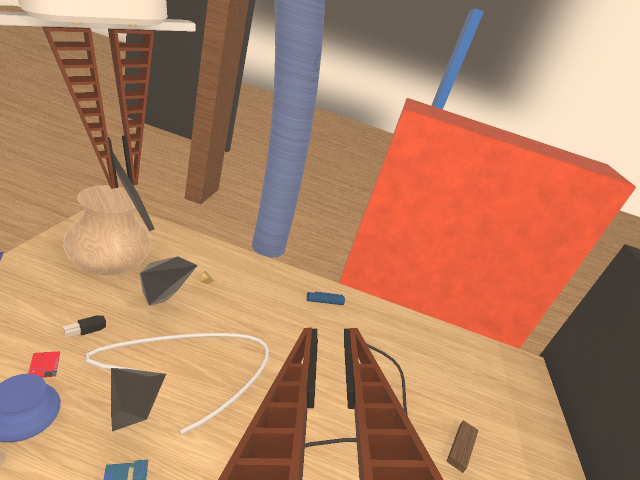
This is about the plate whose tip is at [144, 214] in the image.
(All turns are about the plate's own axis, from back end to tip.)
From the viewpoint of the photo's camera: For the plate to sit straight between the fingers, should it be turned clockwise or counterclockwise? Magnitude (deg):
clockwise, 15°
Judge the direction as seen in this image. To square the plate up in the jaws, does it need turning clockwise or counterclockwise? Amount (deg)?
clockwise, 15°
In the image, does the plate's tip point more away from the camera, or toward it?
toward
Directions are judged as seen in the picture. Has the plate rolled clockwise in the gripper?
no
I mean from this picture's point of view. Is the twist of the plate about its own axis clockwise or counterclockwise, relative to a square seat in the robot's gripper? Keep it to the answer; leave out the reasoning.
counterclockwise
